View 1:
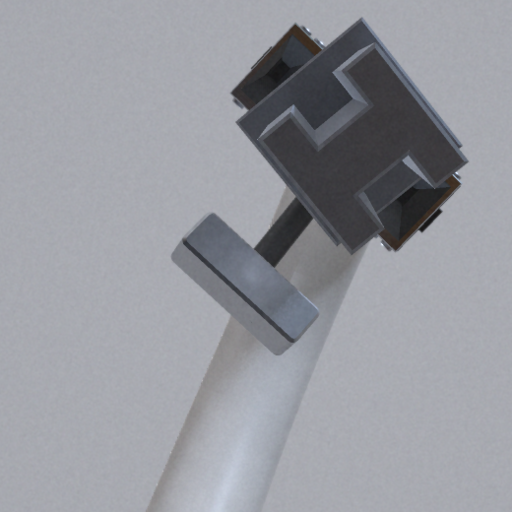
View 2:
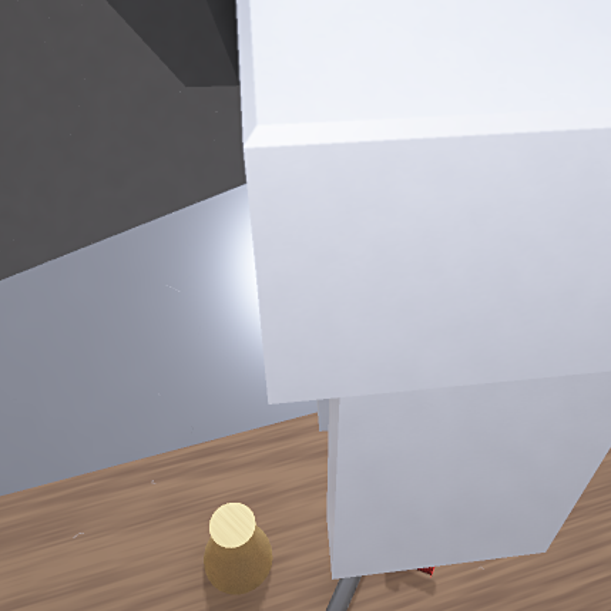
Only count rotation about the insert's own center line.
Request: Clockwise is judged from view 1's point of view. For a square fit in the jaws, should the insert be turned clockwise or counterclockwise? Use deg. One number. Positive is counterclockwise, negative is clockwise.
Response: +7

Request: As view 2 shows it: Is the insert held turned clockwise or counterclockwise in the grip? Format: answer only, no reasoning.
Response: counterclockwise

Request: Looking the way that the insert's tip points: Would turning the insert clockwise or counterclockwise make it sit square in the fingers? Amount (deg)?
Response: clockwise, 7°

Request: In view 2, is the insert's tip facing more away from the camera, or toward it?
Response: away

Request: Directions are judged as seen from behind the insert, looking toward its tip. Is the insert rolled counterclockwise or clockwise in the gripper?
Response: counterclockwise
